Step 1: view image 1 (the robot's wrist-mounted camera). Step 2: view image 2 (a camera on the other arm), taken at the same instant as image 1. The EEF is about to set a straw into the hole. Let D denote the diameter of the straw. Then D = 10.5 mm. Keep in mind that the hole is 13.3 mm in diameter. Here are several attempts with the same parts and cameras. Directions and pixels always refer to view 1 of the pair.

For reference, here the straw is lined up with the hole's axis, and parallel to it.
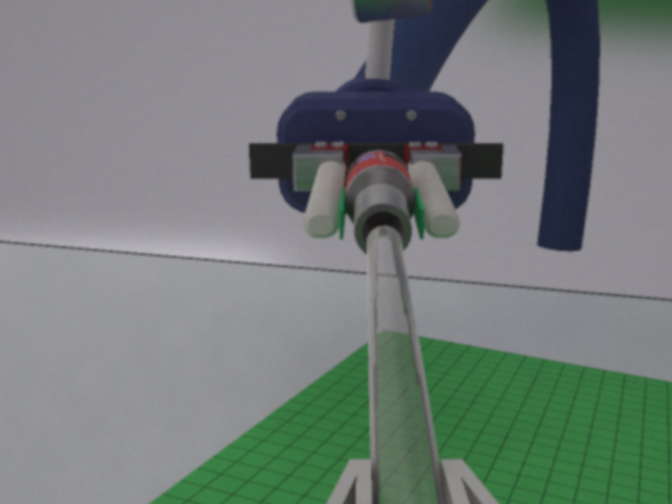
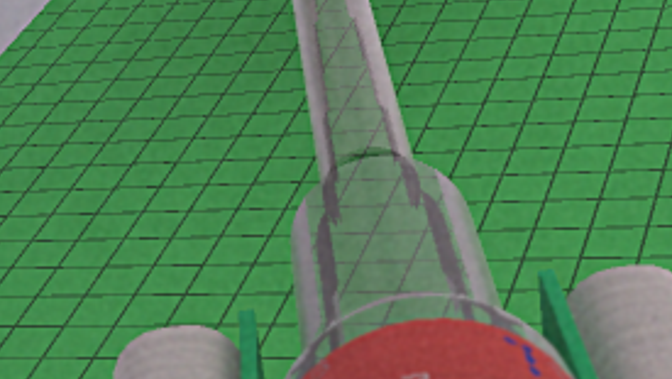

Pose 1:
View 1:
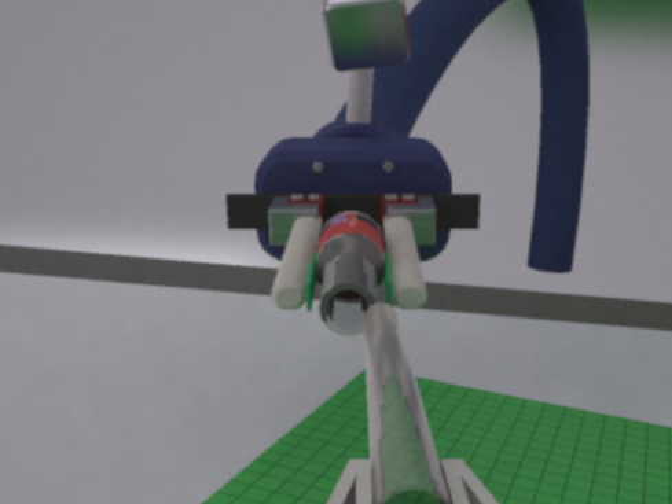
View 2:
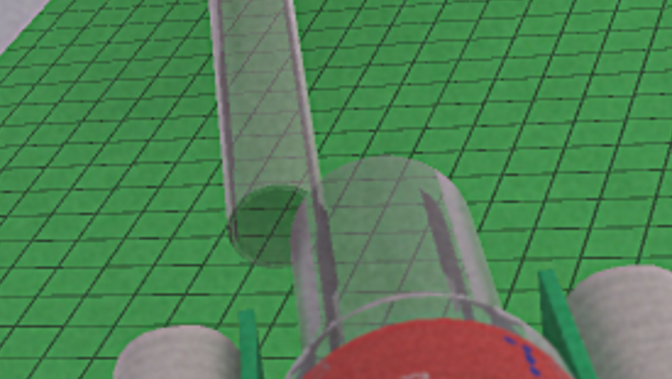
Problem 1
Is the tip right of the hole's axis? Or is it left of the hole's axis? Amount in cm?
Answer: Right, 1.02 cm

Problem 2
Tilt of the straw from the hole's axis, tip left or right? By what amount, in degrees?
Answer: 0°

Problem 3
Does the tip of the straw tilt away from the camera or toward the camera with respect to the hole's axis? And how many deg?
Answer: Away, 11°

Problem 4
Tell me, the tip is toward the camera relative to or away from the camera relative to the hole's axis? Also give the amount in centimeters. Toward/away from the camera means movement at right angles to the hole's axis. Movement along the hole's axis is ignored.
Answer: Away, 0.04 cm
